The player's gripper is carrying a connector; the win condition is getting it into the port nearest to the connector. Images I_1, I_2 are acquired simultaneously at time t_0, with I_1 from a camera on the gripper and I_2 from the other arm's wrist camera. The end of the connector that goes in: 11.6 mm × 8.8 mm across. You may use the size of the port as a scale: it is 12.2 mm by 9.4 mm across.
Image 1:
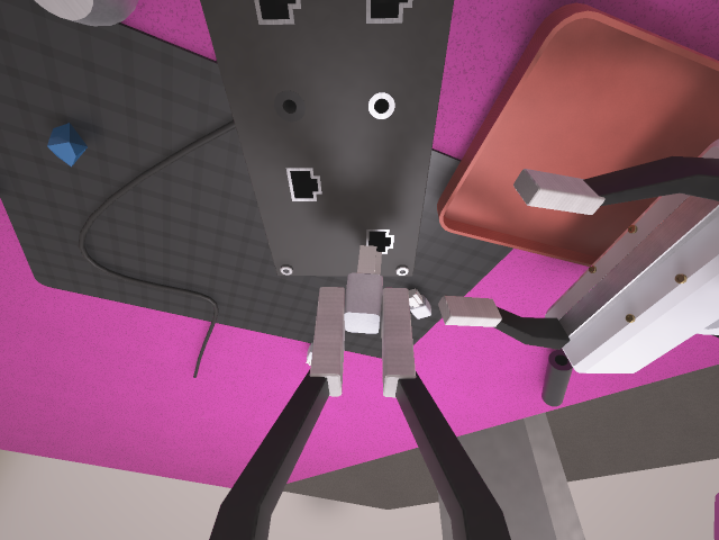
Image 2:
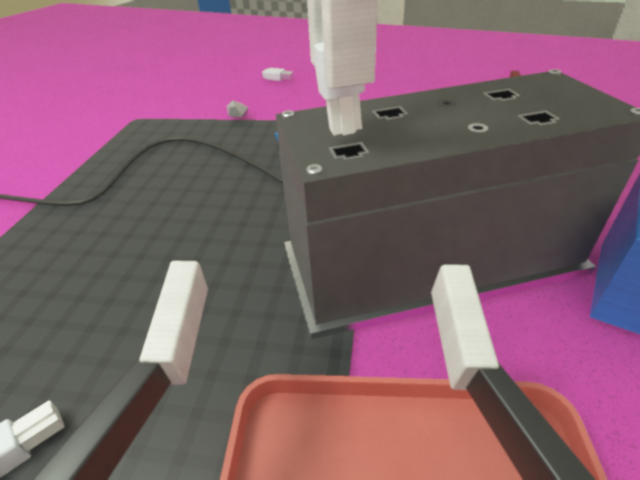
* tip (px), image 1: [368, 254]
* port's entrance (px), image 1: [377, 242]
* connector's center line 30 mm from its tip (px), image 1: [362, 318]
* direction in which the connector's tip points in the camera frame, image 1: [0.09, -0.80, 0.60]
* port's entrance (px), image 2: [348, 150]
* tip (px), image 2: [345, 129]
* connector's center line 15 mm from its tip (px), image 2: [341, 92]
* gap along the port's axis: 7.4 mm
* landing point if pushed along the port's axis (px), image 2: [345, 146]
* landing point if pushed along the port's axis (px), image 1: [368, 242]
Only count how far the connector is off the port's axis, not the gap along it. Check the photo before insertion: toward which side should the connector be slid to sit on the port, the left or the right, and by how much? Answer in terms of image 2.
The right, 1.1 mm
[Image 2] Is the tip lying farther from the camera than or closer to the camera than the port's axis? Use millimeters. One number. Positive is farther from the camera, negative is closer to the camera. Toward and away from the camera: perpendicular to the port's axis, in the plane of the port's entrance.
3.6
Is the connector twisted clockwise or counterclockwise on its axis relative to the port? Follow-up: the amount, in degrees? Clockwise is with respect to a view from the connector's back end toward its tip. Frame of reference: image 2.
clockwise, 1 deg
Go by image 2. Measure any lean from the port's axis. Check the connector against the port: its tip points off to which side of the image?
Right
